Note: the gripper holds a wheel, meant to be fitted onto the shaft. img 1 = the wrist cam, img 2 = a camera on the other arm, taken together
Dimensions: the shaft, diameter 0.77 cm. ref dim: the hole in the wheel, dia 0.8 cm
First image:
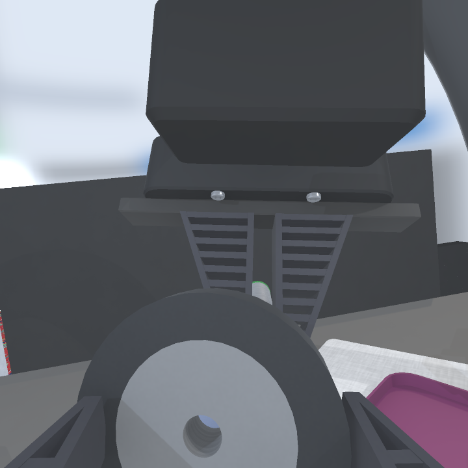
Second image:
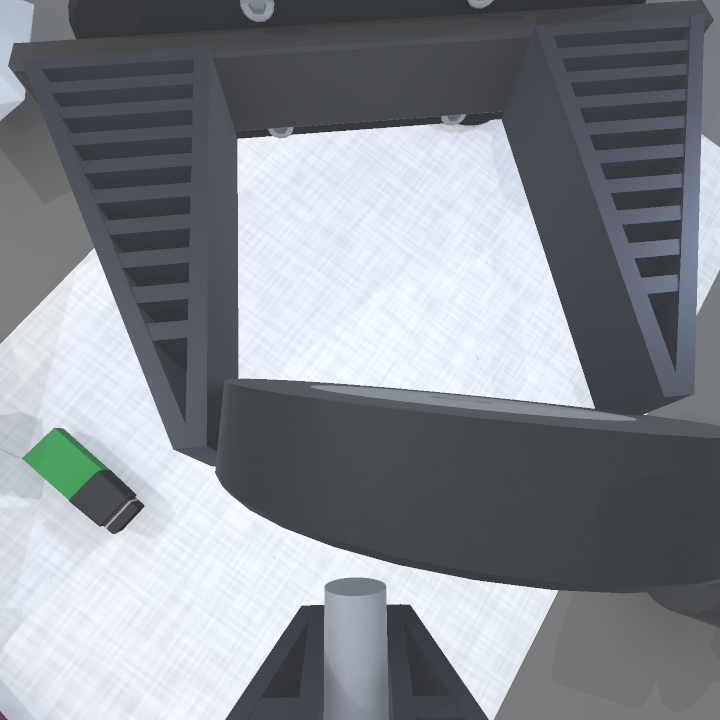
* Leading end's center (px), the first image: x=213, y=409
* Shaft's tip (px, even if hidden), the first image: x=263, y=391
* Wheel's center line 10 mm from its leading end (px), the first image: x=202, y=436
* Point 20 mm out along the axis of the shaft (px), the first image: x=267, y=453
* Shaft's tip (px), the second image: x=355, y=586
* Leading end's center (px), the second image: x=453, y=481
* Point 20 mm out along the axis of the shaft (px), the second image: x=354, y=423
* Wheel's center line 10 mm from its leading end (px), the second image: x=460, y=400
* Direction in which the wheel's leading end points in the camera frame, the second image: [-0.09, 1.00, -0.03]
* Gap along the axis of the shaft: 13 mm
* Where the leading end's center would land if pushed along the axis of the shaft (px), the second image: x=459, y=592
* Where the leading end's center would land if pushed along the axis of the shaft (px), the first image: x=219, y=378
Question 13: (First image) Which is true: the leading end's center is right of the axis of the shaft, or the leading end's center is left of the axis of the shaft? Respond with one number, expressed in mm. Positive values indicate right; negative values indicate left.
-12
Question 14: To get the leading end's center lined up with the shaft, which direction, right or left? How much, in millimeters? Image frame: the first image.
12 mm right
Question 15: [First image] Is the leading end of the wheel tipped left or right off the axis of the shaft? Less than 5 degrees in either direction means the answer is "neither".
Right
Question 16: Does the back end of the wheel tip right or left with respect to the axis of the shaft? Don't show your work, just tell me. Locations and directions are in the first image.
Left
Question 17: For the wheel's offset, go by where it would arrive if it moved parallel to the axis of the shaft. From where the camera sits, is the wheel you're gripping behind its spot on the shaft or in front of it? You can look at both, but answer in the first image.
In front
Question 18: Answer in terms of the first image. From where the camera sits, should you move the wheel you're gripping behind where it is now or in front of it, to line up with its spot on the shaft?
Behind
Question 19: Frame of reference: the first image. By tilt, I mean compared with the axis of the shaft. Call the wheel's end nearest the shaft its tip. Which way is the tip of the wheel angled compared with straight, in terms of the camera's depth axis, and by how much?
Away from the camera, 10°
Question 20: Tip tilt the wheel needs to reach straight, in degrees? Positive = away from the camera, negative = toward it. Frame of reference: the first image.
-10°
